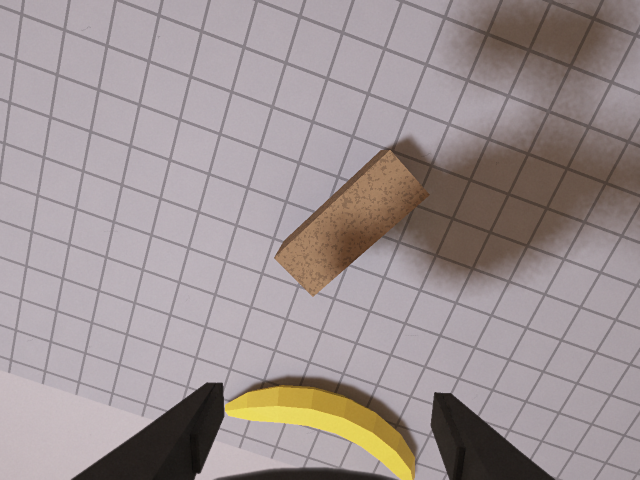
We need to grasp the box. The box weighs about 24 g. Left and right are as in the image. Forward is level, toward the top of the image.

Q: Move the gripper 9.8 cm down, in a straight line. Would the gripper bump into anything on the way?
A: No.

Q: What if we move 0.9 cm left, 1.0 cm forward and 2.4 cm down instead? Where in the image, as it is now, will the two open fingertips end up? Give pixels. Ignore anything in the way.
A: (218, 333) and (392, 340)

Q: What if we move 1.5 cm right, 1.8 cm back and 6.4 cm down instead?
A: (293, 346) and (426, 351)

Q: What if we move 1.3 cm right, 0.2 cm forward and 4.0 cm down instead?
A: (282, 332) and (438, 338)

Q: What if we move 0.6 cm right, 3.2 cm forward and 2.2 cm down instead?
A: (252, 279) and (438, 286)
